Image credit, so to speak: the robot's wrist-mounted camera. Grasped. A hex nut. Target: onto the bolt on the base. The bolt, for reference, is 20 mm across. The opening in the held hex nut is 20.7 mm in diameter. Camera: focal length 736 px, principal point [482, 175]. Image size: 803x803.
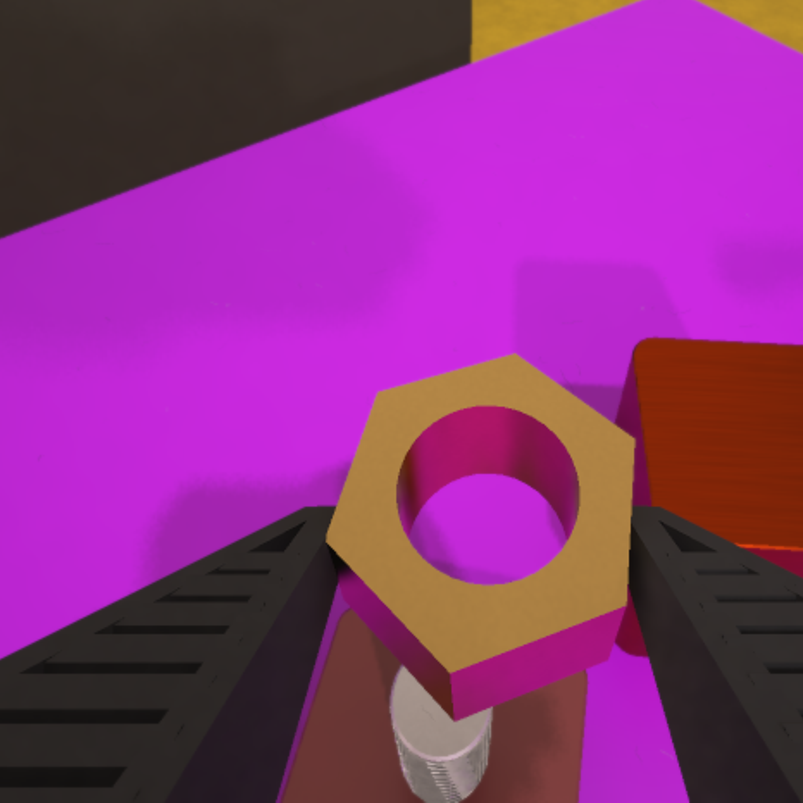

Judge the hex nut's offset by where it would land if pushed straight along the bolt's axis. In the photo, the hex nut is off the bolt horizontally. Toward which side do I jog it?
The left side
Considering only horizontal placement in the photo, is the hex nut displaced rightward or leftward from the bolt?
It's displaced rightward.
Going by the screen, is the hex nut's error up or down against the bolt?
The error is down on the screen.
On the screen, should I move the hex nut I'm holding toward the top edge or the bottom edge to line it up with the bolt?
top
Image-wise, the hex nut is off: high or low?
Low
